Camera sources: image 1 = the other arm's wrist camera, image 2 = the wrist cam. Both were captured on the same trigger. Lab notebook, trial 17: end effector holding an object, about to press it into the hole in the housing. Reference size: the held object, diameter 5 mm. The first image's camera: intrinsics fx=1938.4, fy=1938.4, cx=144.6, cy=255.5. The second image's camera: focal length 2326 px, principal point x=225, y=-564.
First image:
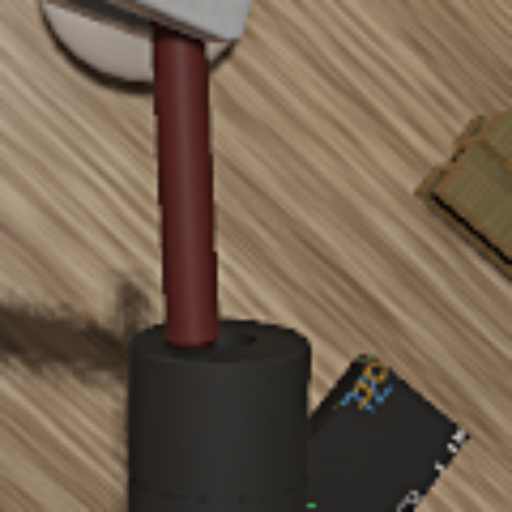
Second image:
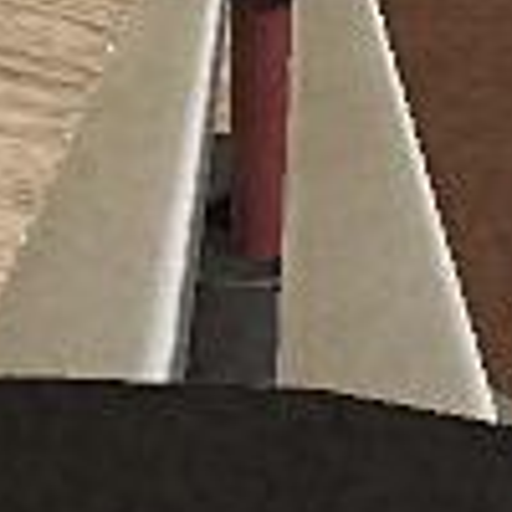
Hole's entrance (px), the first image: x=219, y=339
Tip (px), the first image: x=193, y=346
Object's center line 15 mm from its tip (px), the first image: x=185, y=181
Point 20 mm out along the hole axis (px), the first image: x=222, y=124
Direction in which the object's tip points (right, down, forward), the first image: [0.05, 0.99, 0.13]
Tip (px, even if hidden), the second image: x=259, y=243
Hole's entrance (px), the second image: x=239, y=203
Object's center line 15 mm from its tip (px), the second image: x=261, y=110
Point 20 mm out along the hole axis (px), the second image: x=264, y=28
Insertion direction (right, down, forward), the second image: [-0.10, 0.87, 0.49]
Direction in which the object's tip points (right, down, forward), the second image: [0.00, 0.87, 0.48]
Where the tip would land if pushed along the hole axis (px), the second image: x=259, y=245
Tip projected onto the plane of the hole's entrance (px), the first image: x=193, y=349
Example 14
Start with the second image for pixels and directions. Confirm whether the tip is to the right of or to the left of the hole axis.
Right
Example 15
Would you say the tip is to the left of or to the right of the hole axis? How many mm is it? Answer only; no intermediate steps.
2 mm right
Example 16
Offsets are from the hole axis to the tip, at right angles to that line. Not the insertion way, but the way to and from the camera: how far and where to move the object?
4 mm farther from the camera
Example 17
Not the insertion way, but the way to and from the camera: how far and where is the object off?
4 mm too close to the camera
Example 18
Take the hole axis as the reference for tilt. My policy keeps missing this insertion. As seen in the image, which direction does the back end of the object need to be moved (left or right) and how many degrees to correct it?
Right, 6 degrees
